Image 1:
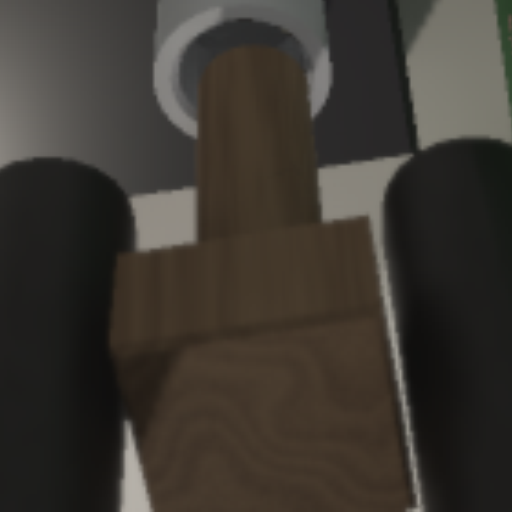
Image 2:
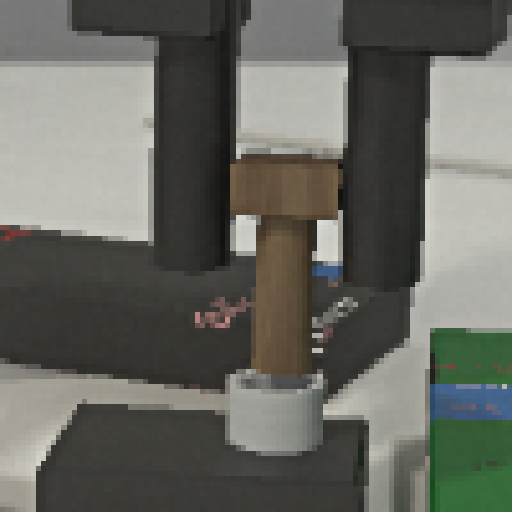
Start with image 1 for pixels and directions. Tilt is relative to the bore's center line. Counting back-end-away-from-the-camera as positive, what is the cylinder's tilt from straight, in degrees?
-3 degrees
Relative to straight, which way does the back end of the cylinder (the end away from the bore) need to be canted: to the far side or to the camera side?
Far side
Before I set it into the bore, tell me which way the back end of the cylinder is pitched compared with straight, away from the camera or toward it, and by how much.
Toward the camera by 3°
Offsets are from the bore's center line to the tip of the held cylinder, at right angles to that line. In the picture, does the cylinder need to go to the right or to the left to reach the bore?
It needs to go to the left.
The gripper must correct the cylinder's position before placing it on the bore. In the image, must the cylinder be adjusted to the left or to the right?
To the left
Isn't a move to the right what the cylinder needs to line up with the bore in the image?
No
